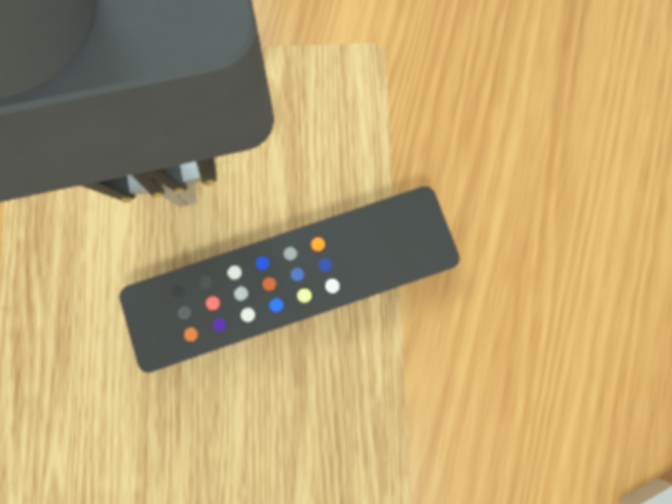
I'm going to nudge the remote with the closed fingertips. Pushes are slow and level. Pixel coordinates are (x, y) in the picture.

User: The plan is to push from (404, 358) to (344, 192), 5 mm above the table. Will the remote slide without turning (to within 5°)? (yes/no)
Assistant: no
